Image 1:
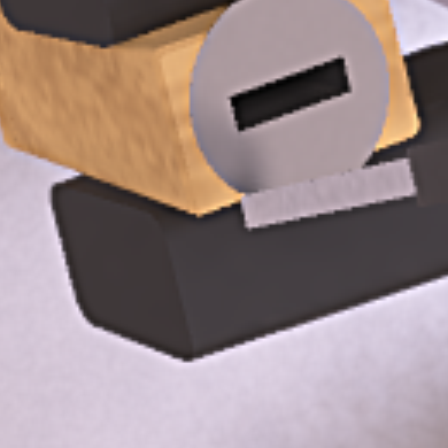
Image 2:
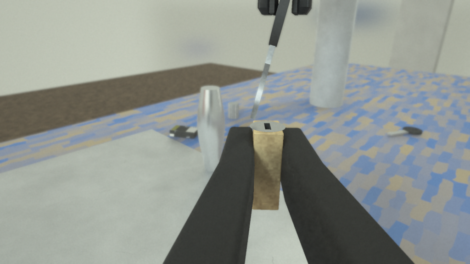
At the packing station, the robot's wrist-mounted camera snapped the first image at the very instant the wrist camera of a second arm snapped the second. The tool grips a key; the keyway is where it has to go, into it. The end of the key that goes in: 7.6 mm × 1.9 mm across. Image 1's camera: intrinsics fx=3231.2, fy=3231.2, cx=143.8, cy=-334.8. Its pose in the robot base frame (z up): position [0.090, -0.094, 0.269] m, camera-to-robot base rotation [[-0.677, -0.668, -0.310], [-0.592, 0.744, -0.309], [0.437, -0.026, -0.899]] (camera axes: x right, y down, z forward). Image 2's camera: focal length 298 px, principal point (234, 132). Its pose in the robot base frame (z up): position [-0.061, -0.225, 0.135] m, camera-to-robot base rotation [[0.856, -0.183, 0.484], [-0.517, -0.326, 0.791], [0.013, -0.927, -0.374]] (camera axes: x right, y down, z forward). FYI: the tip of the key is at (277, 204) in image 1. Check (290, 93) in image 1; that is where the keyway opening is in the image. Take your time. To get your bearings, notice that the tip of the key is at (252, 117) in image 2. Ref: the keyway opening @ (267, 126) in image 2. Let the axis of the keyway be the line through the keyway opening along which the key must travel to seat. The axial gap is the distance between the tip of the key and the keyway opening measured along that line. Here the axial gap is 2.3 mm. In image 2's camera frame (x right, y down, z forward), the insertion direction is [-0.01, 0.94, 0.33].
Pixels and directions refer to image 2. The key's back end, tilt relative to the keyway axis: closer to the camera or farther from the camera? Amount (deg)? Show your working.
If it were straight, the key would be seen about 74° from end-on
It's seen about 70° from end-on
Its back end leans 74 - 70 = 4° closer to the camera, so its tip points farther from the camera
Answer: 4° closer
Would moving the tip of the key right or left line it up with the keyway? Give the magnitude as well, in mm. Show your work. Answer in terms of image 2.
Tip at (252, 117), keyway at (267, 126)
Gap along the axis ≈ 2.3 mm
Pushed straight in, it lands at (252, 123)
Its miss has a component of 14.8 px left
Scale that way ≈ 2.59 px/mm
Offset = 14.8 / 2.59 = 5.7 mm
Answer: 5.7 mm right
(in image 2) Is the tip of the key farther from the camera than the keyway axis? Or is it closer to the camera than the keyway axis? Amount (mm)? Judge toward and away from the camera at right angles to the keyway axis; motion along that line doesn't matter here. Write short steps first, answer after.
Image 2: tip at (252, 117), keyway at (267, 126)
Image 1: tip at (277, 204), keyway at (290, 93)
Let g be the gap along the axis, d the offset away from image 2's camera, and s the offset to the right in image 2
s ≈ -5.7 mm
In image 2 it looks 3.2 mm out along the axis: 0.95 g + 0.31 d + 0.01 s = 3.2
In image 1 it looks 0.8 mm out along the axis: 0.45 g - 0.79 d - 0.42 s = 0.8
Solving: g = 2.3 mm, d = 3.3 mm
Answer: 3.3 mm farther
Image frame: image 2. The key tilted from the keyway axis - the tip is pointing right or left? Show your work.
Tip at (252, 117)
30 mm back along its center line: (274, 40)
If it were straight, that would be at (255, 37)
The difference has a component of 19.2 px right
At about 2.84 px/mm, that's 19.2 / 2.84 = 6.8 mm
Its back end leans asin(6.8 / 30) = 13° that way, so its tip points left
Answer: left
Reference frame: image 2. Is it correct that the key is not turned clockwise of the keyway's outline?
No
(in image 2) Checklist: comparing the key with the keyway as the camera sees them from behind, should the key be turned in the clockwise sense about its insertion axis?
No
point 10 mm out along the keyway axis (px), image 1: (365, 113)
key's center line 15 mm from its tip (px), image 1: (396, 178)
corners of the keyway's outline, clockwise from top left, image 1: (228, 96), (342, 55), (351, 91), (237, 132)
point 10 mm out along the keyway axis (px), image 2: (268, 100)
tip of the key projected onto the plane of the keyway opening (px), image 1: (260, 198)
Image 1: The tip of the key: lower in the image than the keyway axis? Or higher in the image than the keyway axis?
lower
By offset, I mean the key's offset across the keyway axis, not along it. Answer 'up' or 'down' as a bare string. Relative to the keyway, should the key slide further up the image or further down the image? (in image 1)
up
